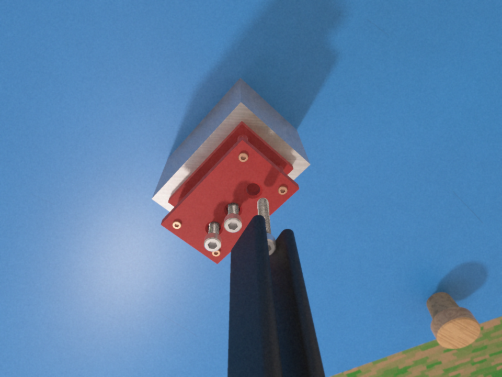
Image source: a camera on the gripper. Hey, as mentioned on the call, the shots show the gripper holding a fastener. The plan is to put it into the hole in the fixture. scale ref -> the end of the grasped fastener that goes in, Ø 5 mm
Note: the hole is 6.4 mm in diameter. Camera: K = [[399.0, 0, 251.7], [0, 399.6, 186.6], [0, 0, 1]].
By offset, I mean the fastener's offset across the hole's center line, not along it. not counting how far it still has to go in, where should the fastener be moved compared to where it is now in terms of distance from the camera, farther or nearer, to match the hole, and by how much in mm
nearer, 3 mm
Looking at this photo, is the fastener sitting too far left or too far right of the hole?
It's sitting too far right.
